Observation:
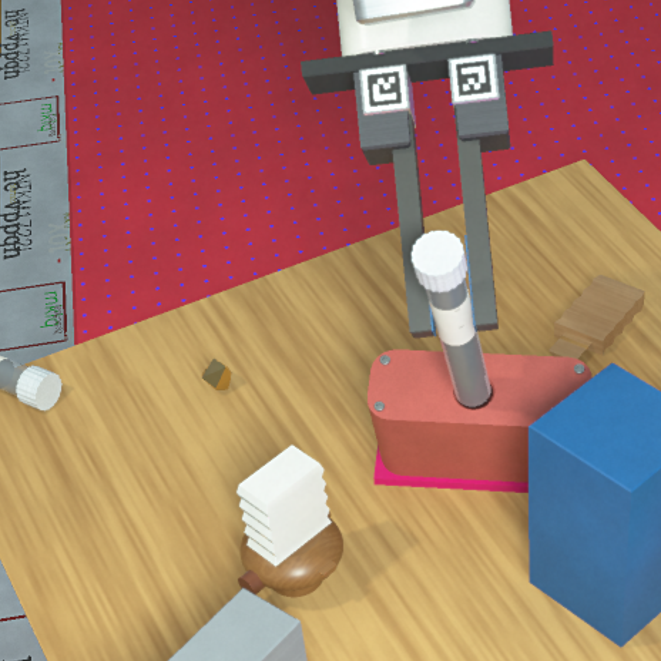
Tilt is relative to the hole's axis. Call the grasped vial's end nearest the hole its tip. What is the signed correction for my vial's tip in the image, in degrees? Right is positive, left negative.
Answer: -4°

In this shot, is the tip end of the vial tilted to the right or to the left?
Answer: It's tilted to the right.
